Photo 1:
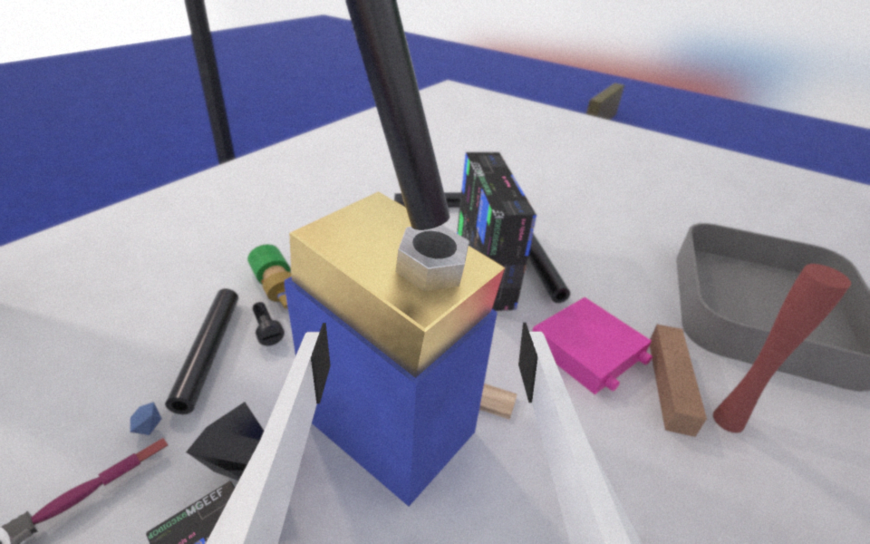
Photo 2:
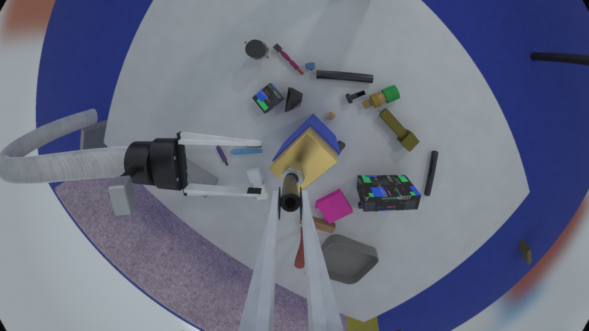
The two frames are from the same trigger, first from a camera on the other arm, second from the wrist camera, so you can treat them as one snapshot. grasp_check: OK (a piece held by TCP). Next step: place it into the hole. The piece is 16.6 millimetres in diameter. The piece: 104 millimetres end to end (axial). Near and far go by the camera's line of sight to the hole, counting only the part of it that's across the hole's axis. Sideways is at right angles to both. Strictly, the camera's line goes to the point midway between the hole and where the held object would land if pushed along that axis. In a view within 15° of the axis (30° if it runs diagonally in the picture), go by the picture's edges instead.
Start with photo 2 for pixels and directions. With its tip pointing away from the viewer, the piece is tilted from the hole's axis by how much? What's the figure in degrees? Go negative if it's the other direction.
25
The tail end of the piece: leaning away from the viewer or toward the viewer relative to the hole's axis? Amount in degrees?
Toward, 25°
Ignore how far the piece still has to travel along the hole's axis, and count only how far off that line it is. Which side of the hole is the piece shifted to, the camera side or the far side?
The camera side, 3.4 mm.
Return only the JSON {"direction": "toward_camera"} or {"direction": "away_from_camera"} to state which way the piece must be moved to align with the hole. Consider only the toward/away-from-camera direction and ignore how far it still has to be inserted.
{"direction": "away_from_camera"}
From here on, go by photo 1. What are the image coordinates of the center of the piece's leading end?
(430, 220)
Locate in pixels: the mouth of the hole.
(434, 244)
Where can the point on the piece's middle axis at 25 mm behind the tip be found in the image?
(414, 162)
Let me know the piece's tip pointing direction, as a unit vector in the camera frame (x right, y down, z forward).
[0.24, 0.84, 0.48]
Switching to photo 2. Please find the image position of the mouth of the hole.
(292, 178)
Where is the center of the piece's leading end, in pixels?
(289, 181)
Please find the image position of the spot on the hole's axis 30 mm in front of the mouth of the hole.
(286, 190)
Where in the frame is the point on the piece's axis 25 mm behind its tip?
(290, 184)
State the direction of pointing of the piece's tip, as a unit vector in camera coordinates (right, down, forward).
[-0.02, -0.10, 1.00]
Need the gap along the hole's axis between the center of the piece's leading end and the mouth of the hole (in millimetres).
12.1 mm
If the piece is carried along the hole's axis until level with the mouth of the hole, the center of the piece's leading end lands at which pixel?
(291, 176)
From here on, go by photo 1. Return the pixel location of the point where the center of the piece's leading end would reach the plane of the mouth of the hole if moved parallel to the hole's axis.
(426, 243)
